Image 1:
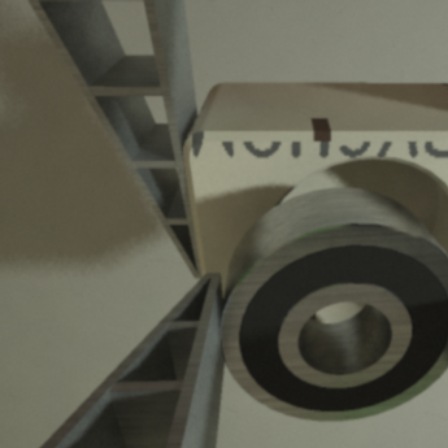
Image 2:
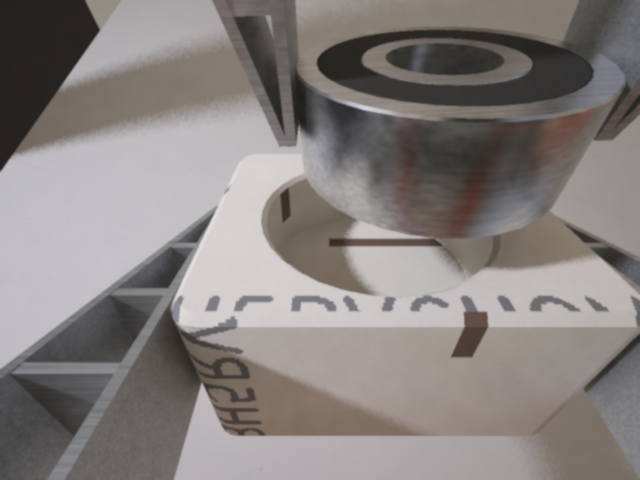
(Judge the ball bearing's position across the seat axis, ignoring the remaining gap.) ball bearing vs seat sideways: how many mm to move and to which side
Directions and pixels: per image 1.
7.6 mm, right

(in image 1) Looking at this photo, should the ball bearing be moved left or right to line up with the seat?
It should be moved right.

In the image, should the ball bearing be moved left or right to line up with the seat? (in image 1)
Right

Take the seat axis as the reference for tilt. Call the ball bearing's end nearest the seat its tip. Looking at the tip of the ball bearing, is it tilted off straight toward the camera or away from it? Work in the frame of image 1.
Away

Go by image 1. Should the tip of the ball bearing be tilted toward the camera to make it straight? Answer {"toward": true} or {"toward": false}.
{"toward": true}

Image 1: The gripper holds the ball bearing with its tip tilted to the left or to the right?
The tip is tilted to the left.
